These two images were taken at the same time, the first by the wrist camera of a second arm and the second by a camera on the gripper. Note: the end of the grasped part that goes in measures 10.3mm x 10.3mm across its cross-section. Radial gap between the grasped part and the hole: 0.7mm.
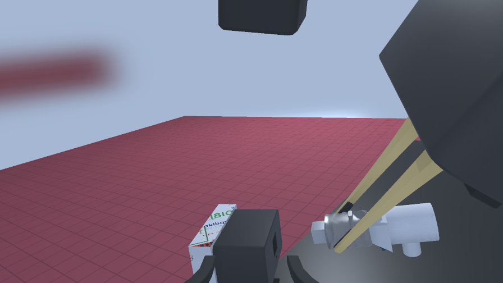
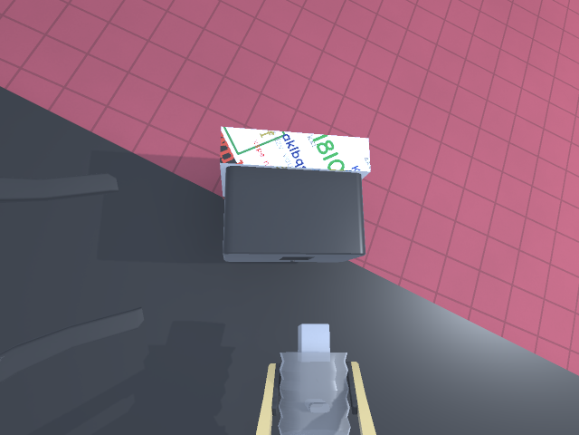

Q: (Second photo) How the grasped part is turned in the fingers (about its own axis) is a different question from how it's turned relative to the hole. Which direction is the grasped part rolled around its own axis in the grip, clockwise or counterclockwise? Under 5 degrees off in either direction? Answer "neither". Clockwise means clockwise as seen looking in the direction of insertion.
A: Clockwise
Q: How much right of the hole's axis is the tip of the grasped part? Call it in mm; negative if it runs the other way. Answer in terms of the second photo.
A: 6.1
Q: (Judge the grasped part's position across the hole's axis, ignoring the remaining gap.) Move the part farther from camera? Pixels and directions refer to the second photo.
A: Yes
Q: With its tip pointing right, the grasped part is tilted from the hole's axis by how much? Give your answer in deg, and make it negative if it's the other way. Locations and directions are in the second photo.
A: 1
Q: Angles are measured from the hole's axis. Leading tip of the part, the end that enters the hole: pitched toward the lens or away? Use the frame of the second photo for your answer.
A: Away
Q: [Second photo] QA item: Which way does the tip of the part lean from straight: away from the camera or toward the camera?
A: The tip leans 9° away from the camera.
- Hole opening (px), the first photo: (275, 244)
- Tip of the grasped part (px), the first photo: (313, 232)
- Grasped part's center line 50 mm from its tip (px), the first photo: (393, 225)
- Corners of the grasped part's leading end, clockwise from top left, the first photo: (312, 222), (315, 234), (314, 243), (310, 230)
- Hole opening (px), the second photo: (296, 258)
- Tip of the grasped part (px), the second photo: (313, 324)
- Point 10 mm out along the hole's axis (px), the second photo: (296, 283)
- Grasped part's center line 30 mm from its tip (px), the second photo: (314, 415)
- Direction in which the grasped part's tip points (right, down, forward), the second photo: [0.00, -0.94, 0.35]
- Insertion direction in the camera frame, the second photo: [-0.01, -0.98, 0.21]
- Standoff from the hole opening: 25.6 mm
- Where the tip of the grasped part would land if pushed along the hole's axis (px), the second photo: (311, 256)
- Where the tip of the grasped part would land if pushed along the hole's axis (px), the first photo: (275, 232)
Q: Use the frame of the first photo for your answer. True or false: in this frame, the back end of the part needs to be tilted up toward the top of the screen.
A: False
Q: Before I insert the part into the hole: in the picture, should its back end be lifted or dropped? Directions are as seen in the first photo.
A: Dropped
